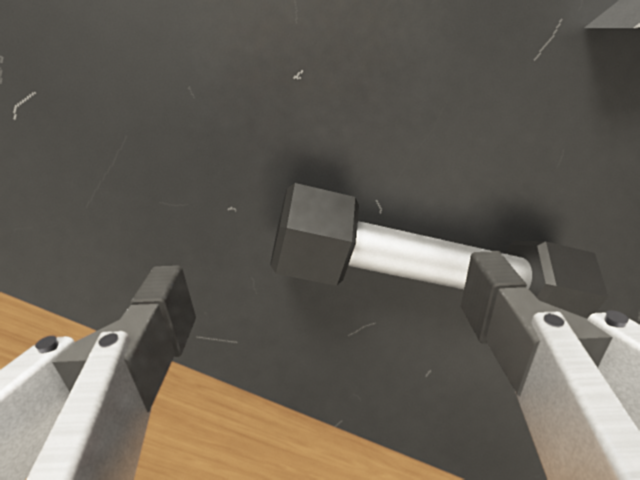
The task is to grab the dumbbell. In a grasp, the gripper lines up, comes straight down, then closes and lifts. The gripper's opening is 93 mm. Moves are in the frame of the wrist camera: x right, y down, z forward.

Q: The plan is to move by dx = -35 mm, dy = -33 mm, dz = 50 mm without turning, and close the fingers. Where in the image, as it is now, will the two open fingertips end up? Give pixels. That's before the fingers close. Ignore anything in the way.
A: (153, 209) and (348, 200)

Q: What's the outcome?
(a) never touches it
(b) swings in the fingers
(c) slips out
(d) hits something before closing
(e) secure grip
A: d

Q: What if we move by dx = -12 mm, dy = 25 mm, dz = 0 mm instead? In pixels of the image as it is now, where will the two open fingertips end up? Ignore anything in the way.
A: (153, 365) and (428, 353)

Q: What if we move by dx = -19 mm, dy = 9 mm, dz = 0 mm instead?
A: (134, 318) and (408, 306)
